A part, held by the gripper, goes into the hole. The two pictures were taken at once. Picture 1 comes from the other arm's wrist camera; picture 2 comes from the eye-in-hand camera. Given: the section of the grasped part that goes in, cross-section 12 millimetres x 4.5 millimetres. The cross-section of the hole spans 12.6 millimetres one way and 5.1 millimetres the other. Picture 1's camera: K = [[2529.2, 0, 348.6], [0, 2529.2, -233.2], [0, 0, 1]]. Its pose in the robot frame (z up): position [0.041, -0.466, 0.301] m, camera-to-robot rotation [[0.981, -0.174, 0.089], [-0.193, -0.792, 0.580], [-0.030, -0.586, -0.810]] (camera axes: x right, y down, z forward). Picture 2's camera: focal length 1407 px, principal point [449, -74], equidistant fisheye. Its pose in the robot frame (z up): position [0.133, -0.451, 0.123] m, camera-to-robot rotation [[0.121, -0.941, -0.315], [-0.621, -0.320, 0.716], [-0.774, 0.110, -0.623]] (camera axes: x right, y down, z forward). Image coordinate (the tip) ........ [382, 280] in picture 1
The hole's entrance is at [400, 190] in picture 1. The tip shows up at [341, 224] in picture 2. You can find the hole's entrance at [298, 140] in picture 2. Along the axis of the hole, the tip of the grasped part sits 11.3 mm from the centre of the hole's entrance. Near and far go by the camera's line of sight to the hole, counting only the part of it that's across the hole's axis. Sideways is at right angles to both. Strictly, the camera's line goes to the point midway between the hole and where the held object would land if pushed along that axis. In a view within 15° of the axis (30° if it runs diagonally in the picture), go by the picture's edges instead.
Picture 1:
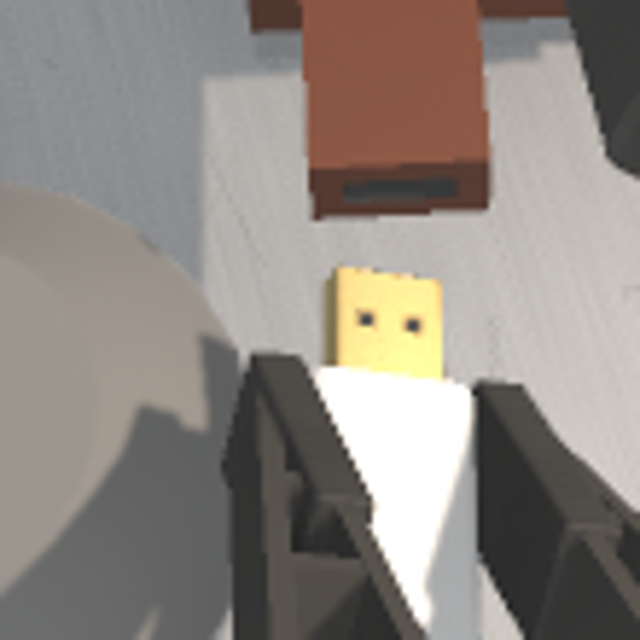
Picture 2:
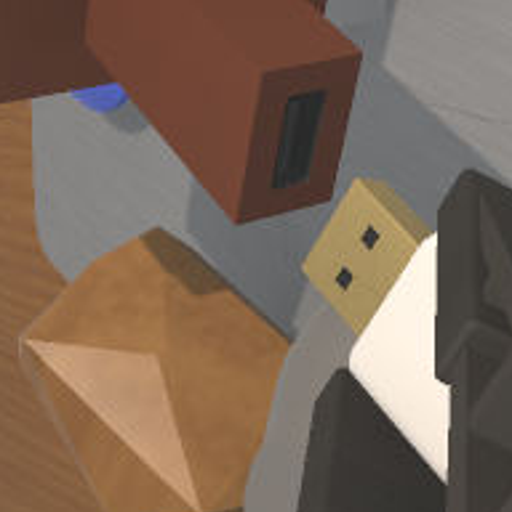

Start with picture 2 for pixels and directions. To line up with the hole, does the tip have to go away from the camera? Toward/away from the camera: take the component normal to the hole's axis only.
No

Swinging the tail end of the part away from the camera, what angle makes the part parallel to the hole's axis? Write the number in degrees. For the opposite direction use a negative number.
-2

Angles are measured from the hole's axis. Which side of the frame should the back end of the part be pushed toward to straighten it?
Right

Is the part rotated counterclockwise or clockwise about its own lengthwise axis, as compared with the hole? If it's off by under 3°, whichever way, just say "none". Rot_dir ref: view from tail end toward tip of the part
Clockwise

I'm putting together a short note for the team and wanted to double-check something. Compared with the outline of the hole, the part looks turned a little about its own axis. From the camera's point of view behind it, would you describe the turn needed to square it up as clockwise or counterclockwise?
Counterclockwise
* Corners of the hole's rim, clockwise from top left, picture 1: [343, 183], [456, 176], [456, 197], [344, 203]
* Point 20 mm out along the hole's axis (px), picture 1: [410, 360]
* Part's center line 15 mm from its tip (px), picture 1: [384, 413]
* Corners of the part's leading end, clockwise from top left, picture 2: [354, 176], [385, 179], [329, 269], [298, 267]
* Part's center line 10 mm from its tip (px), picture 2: [397, 286]
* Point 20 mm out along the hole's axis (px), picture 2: [406, 252]
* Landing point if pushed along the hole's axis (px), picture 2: [283, 161]
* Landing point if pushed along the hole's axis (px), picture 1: [377, 185]

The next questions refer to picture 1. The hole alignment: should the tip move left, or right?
Right

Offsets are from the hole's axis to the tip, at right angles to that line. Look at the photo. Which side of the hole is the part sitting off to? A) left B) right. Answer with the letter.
A

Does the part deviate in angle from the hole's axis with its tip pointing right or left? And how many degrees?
2° right

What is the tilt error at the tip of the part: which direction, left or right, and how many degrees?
Right, 2°
